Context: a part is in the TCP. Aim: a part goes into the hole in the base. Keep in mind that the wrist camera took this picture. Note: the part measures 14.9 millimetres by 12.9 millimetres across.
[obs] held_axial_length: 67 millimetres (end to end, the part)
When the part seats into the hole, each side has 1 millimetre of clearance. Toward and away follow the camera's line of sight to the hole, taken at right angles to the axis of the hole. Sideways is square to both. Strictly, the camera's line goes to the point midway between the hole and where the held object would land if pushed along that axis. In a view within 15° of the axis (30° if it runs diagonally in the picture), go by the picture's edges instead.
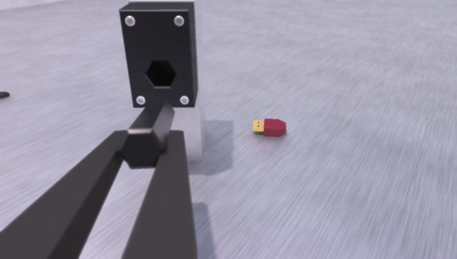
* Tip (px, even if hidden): x=160, y=112
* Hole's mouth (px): x=160, y=74
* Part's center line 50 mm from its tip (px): x=147, y=136
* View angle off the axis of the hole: 22°
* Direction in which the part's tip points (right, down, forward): [-0.10, -0.23, 0.97]
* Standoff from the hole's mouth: 31 mm
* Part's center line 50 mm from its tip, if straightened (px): x=136, y=170
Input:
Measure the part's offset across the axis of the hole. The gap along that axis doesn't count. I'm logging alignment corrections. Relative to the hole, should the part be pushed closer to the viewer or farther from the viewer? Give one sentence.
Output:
It should be pushed closer to the viewer.
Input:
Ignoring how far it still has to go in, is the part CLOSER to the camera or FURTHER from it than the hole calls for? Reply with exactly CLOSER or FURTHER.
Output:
FURTHER
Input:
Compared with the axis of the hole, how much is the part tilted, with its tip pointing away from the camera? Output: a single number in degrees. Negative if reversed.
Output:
16
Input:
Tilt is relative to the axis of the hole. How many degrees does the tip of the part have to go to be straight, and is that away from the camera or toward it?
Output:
16°, toward the camera
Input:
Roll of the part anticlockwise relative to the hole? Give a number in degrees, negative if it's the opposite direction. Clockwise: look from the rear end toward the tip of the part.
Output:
0
